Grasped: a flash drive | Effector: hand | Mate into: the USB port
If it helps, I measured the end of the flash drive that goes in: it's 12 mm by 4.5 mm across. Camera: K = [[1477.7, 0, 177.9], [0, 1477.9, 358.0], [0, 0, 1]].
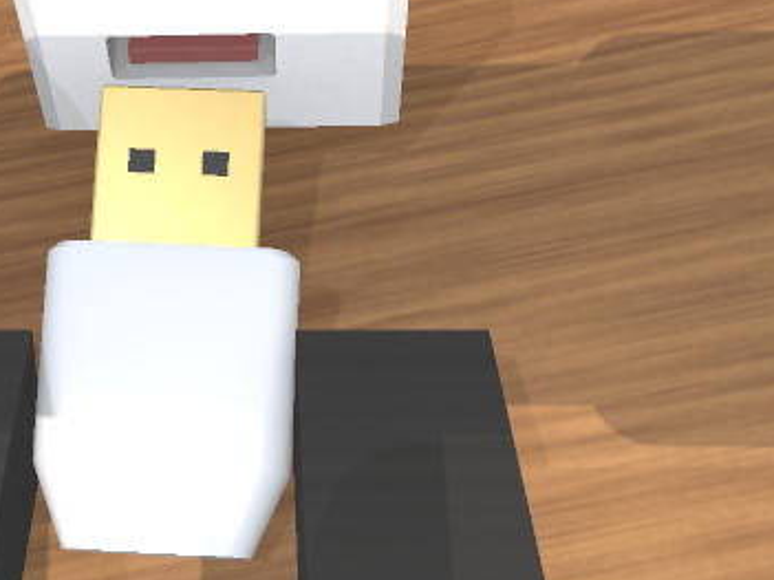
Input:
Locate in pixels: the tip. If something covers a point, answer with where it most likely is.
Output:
[184, 97]
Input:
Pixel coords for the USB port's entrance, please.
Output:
[191, 56]
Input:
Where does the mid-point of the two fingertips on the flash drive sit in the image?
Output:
[166, 383]
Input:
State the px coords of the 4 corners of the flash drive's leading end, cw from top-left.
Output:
[100, 83], [266, 89], [266, 110], [107, 104]
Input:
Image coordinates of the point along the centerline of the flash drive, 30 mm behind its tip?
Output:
[159, 504]
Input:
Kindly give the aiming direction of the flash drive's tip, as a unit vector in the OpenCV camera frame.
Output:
[0.06, -0.98, 0.17]
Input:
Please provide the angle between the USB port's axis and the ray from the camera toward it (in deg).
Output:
50°
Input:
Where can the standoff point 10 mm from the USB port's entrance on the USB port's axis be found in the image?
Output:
[186, 168]
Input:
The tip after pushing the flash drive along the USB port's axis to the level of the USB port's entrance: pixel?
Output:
[185, 74]
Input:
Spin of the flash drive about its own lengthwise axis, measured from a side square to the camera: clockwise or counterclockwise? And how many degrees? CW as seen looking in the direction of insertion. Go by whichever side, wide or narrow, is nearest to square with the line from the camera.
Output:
counterclockwise, 4°
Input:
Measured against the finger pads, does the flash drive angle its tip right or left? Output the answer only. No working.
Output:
right
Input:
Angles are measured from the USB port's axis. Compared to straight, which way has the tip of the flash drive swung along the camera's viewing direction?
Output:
Toward the camera
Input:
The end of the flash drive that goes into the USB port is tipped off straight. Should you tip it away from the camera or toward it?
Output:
away
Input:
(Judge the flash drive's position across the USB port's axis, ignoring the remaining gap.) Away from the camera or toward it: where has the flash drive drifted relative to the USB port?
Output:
Away from it
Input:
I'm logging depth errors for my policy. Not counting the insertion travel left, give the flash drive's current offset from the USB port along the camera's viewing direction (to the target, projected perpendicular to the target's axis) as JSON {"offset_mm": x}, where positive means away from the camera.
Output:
{"offset_mm": 2.0}
